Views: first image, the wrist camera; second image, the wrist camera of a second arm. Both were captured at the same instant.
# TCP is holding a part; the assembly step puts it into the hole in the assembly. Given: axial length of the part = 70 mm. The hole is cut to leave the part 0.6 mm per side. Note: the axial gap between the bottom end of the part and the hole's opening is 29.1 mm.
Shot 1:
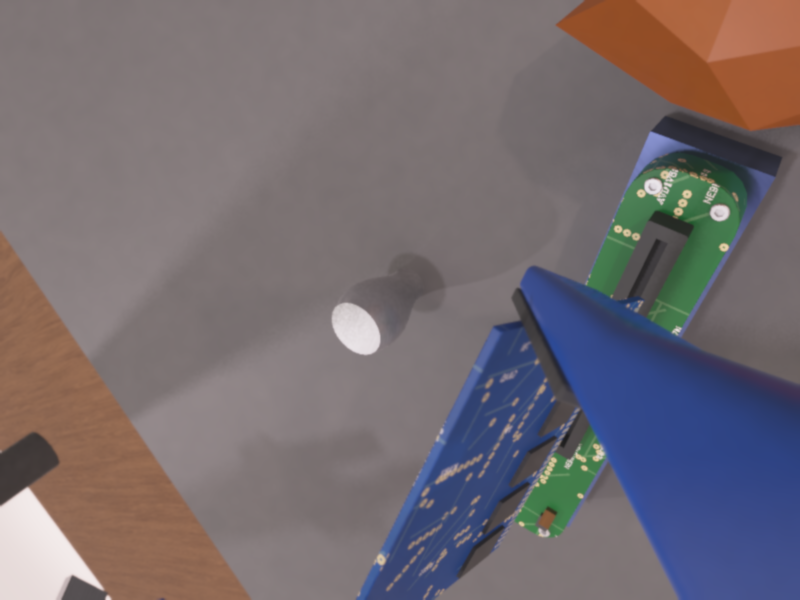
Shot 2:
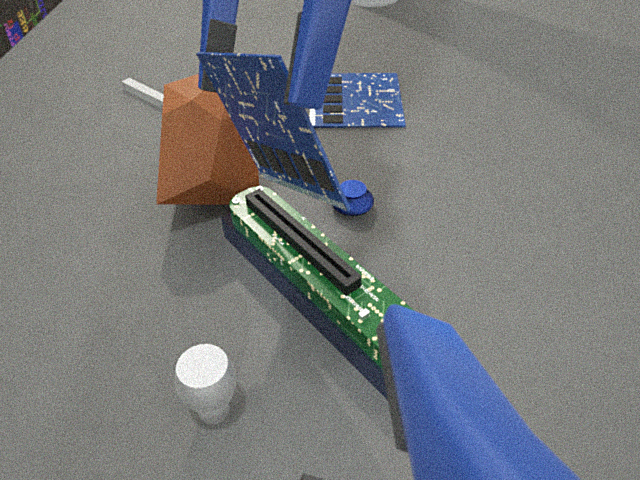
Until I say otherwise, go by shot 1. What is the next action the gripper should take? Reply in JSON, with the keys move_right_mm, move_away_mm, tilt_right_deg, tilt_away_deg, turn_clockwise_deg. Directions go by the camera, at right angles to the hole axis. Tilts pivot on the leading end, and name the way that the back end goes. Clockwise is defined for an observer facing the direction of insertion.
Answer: {"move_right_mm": -0.4, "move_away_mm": -3.8, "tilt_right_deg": 12, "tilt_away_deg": 21, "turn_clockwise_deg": -1}
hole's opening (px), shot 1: (603, 357)
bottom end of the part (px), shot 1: (563, 431)
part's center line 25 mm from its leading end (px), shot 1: (518, 458)
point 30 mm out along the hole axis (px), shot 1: (565, 423)
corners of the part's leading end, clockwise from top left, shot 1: (634, 302), (641, 305), (501, 542), (496, 538)
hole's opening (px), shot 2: (299, 232)
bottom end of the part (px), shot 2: (302, 192)
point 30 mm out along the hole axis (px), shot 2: (296, 186)
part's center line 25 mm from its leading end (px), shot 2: (279, 146)
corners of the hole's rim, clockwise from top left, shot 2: (253, 196), (258, 194), (351, 275), (346, 278)
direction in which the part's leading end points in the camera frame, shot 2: [0.39, 0.76, 0.52]
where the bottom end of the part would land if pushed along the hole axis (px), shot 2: (304, 236)
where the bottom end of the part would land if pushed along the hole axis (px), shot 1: (599, 367)
